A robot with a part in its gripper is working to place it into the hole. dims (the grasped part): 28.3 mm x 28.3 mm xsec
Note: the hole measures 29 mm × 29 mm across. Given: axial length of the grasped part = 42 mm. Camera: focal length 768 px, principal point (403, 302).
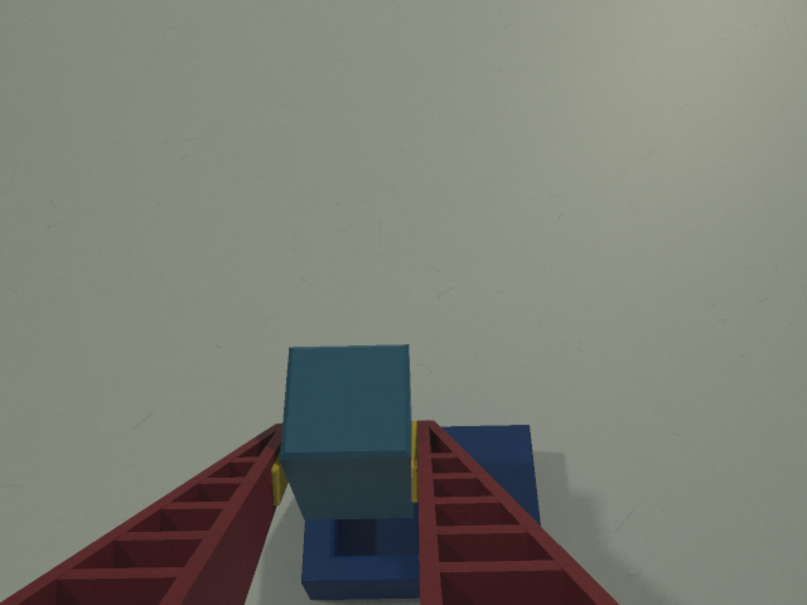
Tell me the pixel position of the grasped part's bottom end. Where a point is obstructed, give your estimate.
(360, 468)
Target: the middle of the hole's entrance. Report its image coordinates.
(383, 505)
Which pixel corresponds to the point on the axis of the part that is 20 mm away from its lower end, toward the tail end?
(354, 438)
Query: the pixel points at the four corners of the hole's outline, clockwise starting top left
(336, 460), (430, 458), (433, 553), (332, 555)
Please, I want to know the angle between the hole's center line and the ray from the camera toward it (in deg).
19.2
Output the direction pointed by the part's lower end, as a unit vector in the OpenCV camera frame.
[0.03, 0.56, 0.83]
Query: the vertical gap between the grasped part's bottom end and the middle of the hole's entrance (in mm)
26.9
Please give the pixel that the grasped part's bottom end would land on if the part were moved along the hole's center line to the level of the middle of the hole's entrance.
(366, 502)
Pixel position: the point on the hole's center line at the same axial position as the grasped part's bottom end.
(378, 471)
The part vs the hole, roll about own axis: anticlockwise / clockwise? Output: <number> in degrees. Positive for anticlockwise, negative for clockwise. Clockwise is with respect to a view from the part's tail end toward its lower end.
0.0
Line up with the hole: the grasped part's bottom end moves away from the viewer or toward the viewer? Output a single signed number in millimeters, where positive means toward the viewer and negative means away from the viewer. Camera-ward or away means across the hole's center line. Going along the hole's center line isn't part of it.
1.8
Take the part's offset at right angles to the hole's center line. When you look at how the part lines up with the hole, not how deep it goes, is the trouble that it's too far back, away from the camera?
Yes
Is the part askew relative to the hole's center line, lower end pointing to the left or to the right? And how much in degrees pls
0.1° left
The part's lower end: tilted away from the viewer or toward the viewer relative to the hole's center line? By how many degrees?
0.2° toward
